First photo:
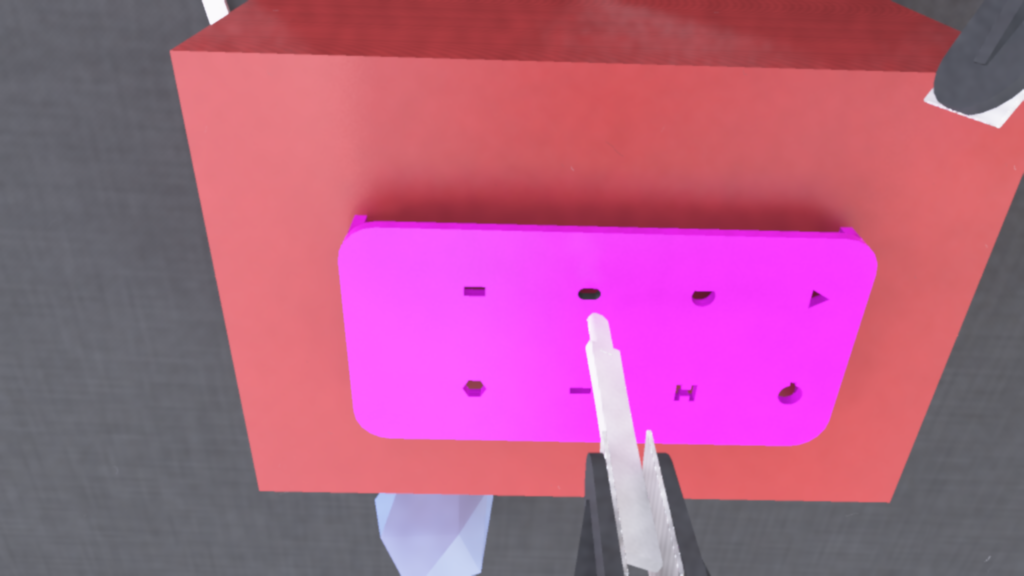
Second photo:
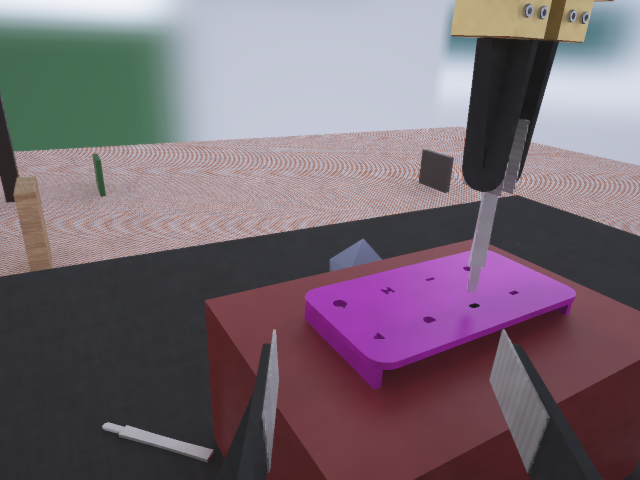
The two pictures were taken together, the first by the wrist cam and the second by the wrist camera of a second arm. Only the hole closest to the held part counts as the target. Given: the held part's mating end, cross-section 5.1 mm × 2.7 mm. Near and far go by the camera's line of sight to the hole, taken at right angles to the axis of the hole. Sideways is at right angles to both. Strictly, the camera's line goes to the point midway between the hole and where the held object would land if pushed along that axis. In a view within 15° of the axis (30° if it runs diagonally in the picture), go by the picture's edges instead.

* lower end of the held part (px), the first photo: (597, 316)
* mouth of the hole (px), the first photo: (589, 294)
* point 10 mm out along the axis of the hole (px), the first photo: (593, 316)
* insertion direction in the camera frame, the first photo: [0.00, -0.52, 0.86]
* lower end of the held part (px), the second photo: (471, 291)
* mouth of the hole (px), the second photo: (474, 305)
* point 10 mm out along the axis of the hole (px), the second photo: (477, 286)
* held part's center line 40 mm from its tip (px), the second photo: (487, 211)
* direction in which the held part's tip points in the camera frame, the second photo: [-0.05, 0.92, 0.39]
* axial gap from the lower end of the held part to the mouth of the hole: 7 mm
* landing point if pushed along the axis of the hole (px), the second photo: (468, 304)
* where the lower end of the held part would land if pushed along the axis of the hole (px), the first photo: (594, 301)
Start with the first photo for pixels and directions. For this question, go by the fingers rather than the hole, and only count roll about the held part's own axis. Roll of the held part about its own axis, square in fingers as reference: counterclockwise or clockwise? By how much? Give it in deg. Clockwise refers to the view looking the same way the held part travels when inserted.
clockwise, 24 degrees
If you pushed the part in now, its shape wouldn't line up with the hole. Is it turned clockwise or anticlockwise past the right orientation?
It's turned clockwise past it.
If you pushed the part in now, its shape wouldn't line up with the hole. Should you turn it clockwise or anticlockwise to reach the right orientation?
Turn it anticlockwise.
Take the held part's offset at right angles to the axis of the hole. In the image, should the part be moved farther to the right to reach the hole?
No
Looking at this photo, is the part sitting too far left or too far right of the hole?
It's sitting too far right.
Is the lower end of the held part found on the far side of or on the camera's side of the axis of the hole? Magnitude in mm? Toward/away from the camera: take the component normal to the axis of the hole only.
far side, 2 mm
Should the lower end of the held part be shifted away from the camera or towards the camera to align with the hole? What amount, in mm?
towards, 2 mm
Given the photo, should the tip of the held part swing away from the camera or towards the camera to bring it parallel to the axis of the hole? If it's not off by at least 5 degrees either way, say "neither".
neither
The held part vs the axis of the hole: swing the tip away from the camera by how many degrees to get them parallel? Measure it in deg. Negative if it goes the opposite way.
-1
